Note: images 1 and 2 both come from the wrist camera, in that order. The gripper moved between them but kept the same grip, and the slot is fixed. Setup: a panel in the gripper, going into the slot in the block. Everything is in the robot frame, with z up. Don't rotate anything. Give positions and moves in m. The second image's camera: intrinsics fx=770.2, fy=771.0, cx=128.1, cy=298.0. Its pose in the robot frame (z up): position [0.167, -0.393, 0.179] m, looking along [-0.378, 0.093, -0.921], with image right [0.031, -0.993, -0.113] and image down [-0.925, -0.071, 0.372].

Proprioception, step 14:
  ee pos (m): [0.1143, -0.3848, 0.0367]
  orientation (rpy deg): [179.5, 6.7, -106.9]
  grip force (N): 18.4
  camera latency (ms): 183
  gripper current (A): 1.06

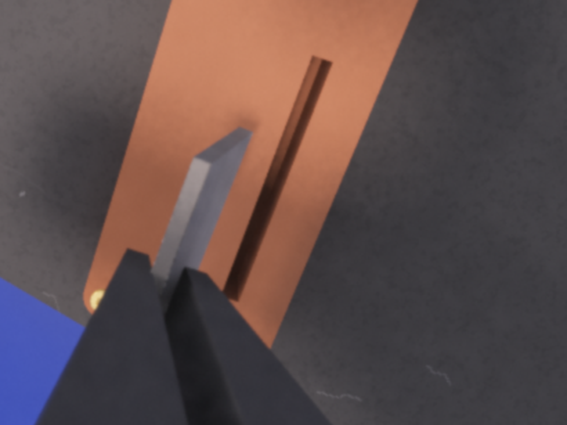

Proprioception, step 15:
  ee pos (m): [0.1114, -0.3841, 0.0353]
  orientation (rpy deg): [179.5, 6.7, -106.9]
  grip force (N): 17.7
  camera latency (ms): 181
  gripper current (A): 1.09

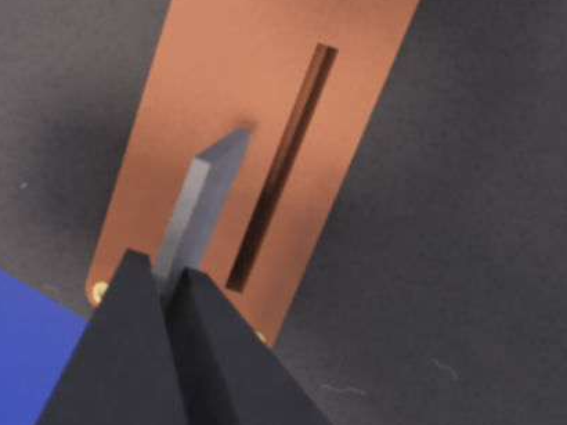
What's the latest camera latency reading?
181 ms
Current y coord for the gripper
-0.3841
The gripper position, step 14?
[0.1143, -0.3848, 0.0367]
